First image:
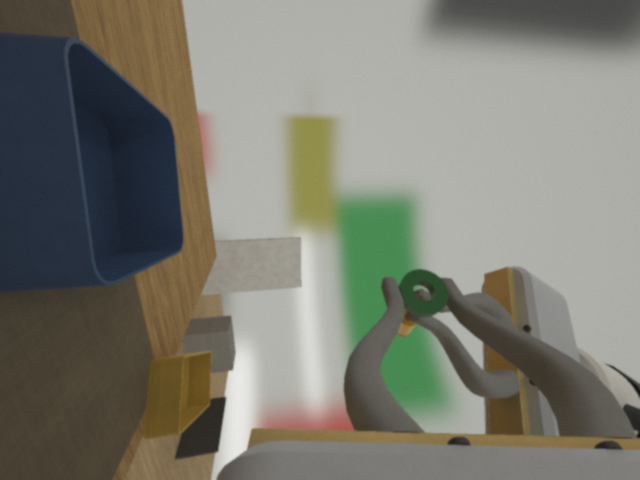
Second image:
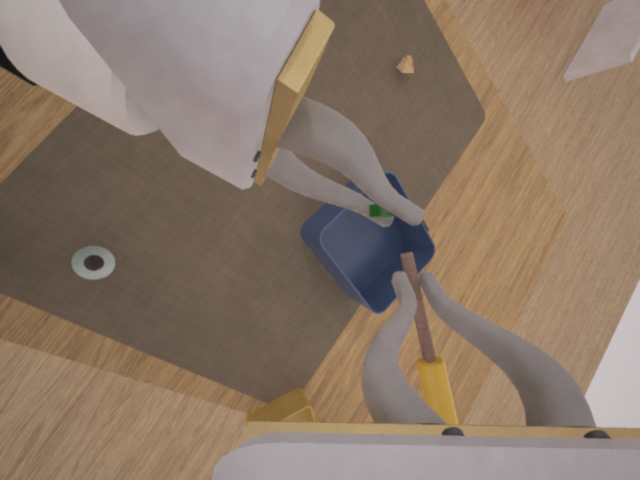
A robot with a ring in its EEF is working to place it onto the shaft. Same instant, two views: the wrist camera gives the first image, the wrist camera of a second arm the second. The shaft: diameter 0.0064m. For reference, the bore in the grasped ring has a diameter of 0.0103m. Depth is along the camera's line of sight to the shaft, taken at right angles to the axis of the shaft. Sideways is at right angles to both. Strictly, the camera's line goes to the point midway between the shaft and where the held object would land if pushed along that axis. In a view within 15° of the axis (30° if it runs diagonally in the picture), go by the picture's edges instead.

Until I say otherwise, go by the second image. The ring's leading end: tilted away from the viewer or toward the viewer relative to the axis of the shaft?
Away

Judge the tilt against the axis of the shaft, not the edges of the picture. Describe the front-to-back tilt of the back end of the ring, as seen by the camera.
Leaning toward the camera

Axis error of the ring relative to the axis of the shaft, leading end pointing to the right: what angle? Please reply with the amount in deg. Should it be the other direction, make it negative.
-9.3

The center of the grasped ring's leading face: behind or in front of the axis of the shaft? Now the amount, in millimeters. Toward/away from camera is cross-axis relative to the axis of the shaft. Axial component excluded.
0 mm
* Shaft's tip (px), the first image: (418, 298)
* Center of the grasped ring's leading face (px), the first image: (420, 295)
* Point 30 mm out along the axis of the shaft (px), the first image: (426, 283)
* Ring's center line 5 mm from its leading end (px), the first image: (423, 291)
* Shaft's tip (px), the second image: (406, 252)
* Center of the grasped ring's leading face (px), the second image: (390, 216)
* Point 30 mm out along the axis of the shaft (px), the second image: (394, 199)
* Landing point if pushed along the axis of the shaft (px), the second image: (398, 254)
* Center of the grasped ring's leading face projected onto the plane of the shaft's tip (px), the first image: (414, 304)
